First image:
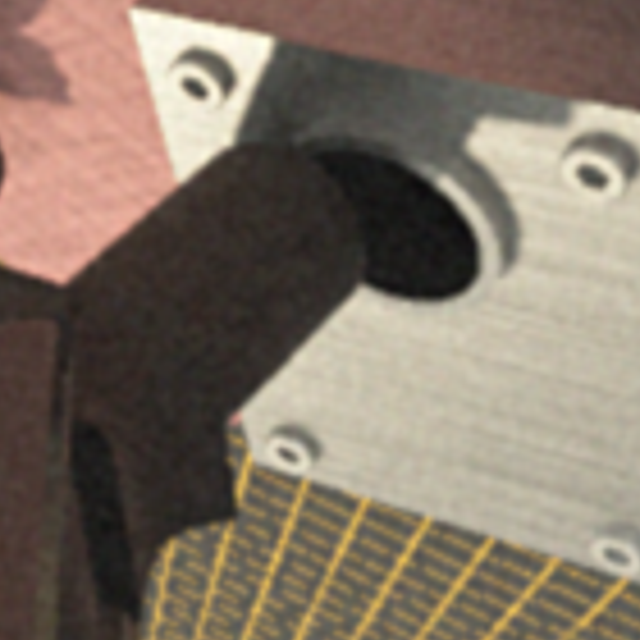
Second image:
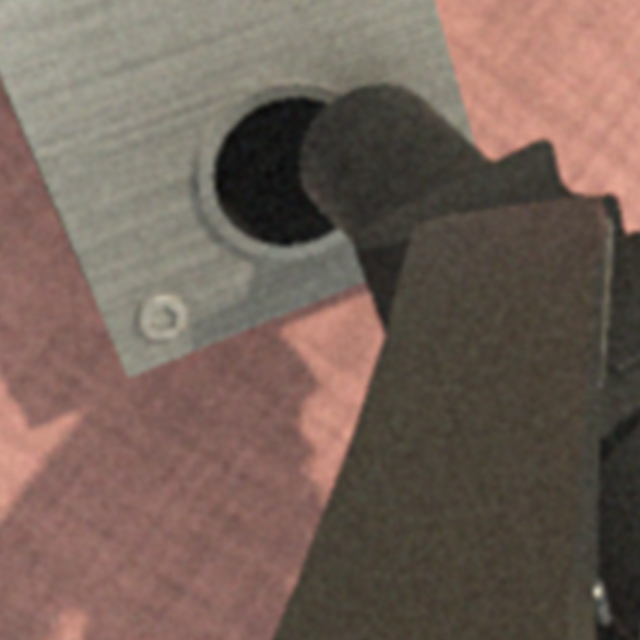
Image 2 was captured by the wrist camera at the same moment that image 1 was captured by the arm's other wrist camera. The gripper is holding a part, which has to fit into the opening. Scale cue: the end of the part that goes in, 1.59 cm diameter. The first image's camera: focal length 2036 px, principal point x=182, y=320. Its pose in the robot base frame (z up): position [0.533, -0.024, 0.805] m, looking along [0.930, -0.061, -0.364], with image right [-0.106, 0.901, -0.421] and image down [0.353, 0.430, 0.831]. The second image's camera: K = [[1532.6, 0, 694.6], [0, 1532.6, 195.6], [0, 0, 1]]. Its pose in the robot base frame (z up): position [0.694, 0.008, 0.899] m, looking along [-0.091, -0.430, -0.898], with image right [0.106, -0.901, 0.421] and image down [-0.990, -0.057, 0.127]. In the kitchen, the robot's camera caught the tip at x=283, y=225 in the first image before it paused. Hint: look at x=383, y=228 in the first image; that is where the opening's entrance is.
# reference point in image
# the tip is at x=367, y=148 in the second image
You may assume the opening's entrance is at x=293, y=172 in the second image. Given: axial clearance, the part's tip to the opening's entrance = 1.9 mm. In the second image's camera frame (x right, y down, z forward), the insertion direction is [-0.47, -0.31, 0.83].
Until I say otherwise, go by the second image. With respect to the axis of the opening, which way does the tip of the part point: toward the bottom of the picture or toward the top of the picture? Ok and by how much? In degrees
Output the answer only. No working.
11 degrees up
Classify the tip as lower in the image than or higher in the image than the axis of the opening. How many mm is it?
2.1 mm higher
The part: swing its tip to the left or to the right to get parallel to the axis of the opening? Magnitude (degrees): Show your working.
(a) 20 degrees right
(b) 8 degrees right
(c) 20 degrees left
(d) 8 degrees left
Tip at x=367, y=148
50 mm back along its center line: x=622, y=403
If it were straight, that would be at x=549, y=324
The difference has a component of 78.6 px to the right
At about 11.41 px/mm, that's 78.6 / 11.41 = 6.9 mm
Its rear end leans asin(6.9 / 50) = 8° that way, so its tip points to the left
Answer: b
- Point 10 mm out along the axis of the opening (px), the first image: x=328, y=320
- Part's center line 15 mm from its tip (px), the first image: x=174, y=326
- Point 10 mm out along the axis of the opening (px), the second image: x=318, y=202
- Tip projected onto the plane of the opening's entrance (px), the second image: x=362, y=143
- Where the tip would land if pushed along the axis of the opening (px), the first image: x=294, y=209
